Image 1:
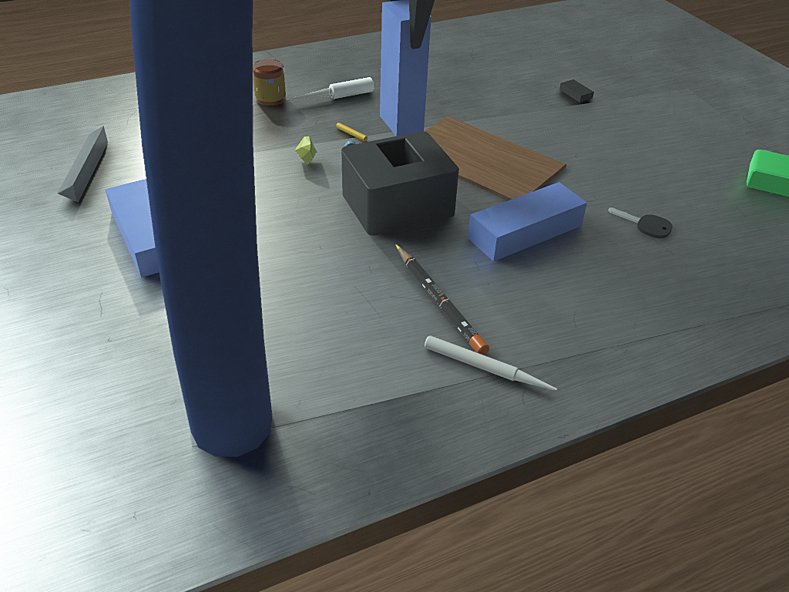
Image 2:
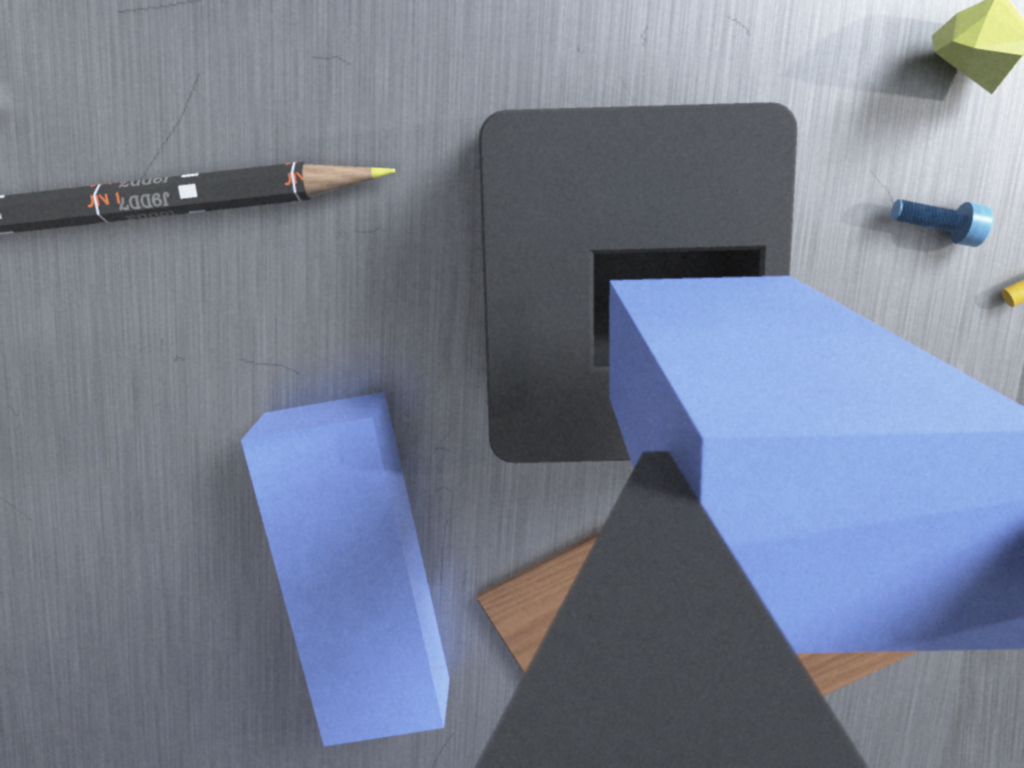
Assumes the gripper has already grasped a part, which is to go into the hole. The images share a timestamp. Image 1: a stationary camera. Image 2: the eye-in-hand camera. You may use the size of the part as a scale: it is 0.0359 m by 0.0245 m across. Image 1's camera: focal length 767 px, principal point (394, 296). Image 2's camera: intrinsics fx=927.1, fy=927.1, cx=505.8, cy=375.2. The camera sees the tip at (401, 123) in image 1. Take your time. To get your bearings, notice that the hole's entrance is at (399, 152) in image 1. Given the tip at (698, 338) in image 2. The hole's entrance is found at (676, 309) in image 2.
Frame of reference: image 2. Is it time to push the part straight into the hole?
Yes. It's lined up and straight, so guide it straight in.
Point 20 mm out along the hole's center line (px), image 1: (400, 131)
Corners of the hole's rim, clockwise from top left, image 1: (377, 144), (405, 138), (423, 160), (394, 166)
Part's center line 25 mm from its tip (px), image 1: (402, 96)
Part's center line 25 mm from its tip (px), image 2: (724, 369)
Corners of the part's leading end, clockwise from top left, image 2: (609, 280), (790, 276), (783, 393), (609, 397)
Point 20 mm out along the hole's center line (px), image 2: (692, 327)
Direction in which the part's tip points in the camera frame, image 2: [0.01, -0.26, 0.96]
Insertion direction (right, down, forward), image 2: [0.01, -0.26, 0.97]
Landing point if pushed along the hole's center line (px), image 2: (675, 312)
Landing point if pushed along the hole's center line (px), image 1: (400, 152)
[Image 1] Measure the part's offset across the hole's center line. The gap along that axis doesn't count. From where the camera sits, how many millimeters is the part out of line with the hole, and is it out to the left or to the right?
1 mm, to the right
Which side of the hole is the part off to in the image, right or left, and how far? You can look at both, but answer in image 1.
Right, 1 mm
